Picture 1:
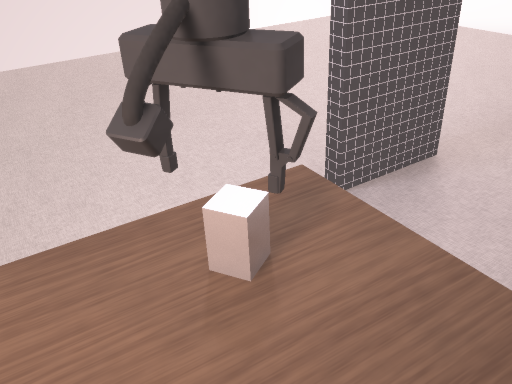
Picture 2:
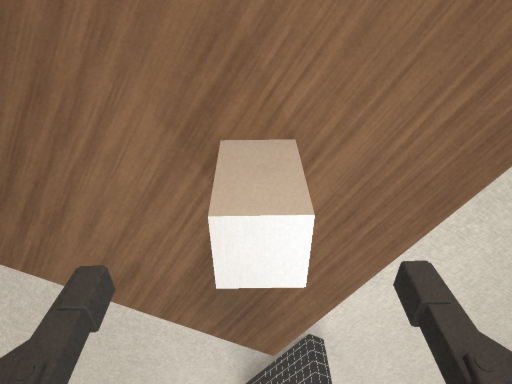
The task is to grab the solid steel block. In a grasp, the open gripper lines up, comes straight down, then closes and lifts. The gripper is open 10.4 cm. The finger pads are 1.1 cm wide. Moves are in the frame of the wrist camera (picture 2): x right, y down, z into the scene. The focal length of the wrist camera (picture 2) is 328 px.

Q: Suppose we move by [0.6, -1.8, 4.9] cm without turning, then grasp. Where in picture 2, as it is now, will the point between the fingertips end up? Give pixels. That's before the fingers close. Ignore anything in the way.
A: [267, 217]

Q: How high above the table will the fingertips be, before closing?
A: 7.5 cm

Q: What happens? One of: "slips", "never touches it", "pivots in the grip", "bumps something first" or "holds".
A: pivots in the grip

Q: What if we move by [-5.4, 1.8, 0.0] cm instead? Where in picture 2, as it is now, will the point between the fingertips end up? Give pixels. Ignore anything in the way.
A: [105, 324]

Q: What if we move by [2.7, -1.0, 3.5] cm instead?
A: [312, 234]

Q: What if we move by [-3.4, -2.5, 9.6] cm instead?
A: [203, 199]

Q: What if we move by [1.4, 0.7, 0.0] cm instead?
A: [293, 293]
